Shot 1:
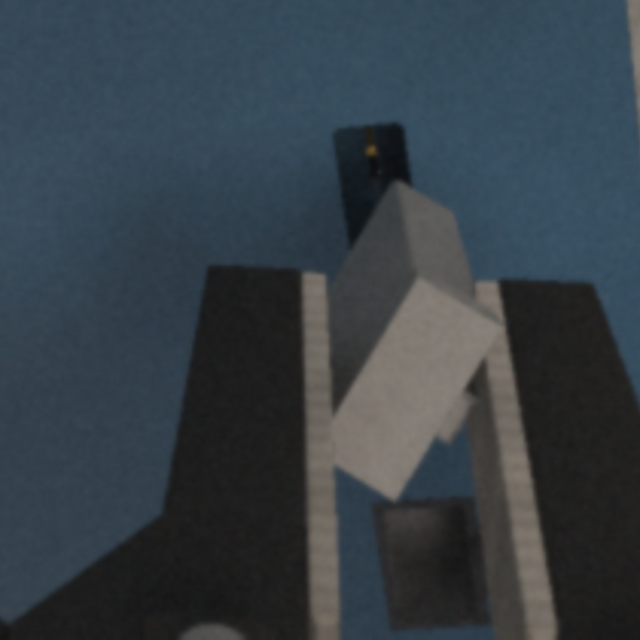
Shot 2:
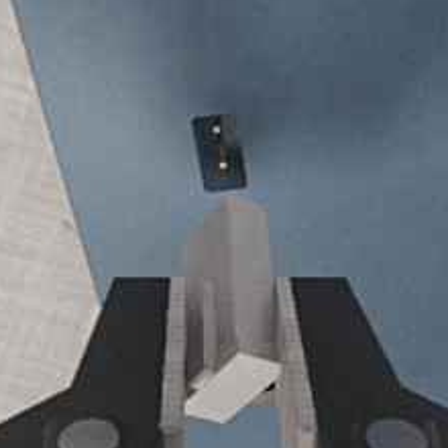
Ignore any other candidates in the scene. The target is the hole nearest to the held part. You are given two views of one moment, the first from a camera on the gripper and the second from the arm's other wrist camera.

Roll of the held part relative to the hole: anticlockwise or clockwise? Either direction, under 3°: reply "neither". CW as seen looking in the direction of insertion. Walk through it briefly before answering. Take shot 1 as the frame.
Across its tip, its midline runs from x=355, y=241 to x=418, y=278
Matched to the hole, that would run from x=351, y=263 to x=422, y=256
So it's rolled about 38° clockwise
Answer: clockwise

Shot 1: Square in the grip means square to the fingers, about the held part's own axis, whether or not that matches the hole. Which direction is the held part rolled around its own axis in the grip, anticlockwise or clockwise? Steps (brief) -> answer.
Across its tip, its midline runs from x=355, y=241 to x=418, y=278
Square in the fingers, that would run from x=351, y=257 to x=422, y=261
So it's rolled about 29° clockwise
Answer: clockwise

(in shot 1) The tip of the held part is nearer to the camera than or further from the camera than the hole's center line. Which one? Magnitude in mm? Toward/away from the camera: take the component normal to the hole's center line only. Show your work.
Shot 1: tip at x=386, y=259, hole at x=376, y=190
Shot 2: tip at x=223, y=226, hole at x=220, y=154
Let g be the gap along the axis, d the offset away from shot 1's camera, and s the offset to the right in shot 1
s ≈ 0.1 mm
In shot 1 it looks 5.2 mm out along the axis: 0.52 g + 0.85 d = 5.2
In shot 2 it looks 9.0 mm out along the axis: 0.56 g - 0.82 d + 0.09 s = 9.0
Solving: g = 13.2 mm, d = -2.0 mm
Answer: 2.0 mm nearer

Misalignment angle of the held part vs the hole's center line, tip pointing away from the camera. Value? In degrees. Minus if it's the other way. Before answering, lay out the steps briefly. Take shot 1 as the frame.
Tip at x=386, y=259
20 mm back along its center line: x=404, y=378
If it were straight, that would be at x=410, y=440
The difference has a component of 57.1 px nearer to the camera
At about 13.19 px/mm, that's 57.1 / 13.19 = 4.3 mm
Its back end leans asin(4.3 / 20) = 12° that way, so its tip points further from the camera
Answer: 12
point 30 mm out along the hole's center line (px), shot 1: x=408, y=432
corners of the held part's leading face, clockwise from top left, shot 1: x=394, y=176, x=456, y=213, x=379, y=342, x=317, y=304
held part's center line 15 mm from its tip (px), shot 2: x=228, y=334
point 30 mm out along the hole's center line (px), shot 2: x=224, y=314
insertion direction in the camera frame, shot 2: [0.00, -0.49, 0.87]
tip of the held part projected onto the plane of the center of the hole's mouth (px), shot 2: x=221, y=165
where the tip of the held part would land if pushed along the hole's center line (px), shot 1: x=375, y=170
